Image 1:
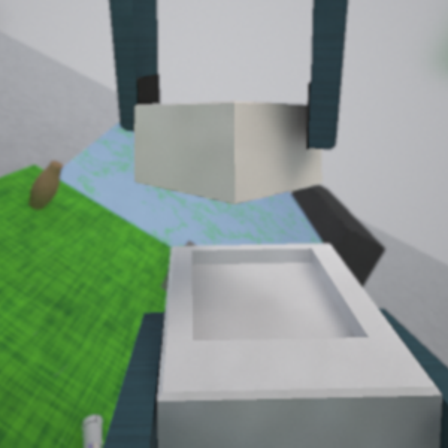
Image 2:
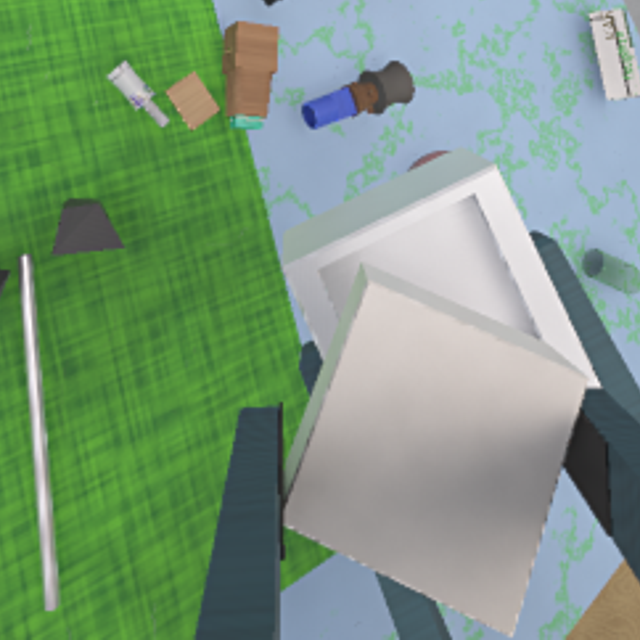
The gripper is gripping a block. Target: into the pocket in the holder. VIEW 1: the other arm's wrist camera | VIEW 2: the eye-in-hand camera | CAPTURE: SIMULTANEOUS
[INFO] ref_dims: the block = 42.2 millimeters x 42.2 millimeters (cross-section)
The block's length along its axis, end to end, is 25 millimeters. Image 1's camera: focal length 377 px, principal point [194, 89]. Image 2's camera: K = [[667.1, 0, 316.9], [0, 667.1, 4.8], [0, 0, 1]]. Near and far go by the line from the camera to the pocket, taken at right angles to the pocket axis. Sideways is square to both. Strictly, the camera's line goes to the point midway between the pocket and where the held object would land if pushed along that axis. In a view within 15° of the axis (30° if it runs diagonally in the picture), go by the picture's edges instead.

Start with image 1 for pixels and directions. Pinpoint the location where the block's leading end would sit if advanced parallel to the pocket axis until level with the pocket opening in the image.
[227, 286]
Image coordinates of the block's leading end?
[227, 183]
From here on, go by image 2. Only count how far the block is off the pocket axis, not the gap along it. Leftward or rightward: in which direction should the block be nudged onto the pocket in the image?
Rightward
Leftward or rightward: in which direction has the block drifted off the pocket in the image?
Leftward
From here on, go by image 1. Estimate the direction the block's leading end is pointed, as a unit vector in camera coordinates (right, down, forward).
[0.00, 1.00, -0.07]
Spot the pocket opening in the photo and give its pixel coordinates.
[263, 285]
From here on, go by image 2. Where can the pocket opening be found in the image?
[433, 313]
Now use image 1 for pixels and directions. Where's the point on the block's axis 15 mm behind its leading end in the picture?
[227, 135]
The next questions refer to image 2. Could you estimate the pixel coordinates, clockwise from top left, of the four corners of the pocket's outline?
[316, 270], [474, 193], [551, 357], [391, 438]
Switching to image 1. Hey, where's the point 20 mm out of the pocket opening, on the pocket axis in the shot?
[264, 226]
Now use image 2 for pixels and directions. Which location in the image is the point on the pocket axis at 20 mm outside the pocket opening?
[451, 345]
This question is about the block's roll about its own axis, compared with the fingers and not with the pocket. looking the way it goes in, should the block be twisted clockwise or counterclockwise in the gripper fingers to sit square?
counterclockwise
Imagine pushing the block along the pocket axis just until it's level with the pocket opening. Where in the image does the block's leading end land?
[393, 334]
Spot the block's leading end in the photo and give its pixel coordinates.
[418, 400]
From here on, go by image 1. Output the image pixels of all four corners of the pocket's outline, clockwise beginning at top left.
[191, 250], [311, 248], [368, 337], [192, 340]
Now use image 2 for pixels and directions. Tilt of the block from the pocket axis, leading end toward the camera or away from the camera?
Away
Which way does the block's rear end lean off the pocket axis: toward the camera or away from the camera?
Toward
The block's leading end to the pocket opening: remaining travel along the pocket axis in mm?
34.4 mm
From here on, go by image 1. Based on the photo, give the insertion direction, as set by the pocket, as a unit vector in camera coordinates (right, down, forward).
[0.01, 1.00, 0.09]
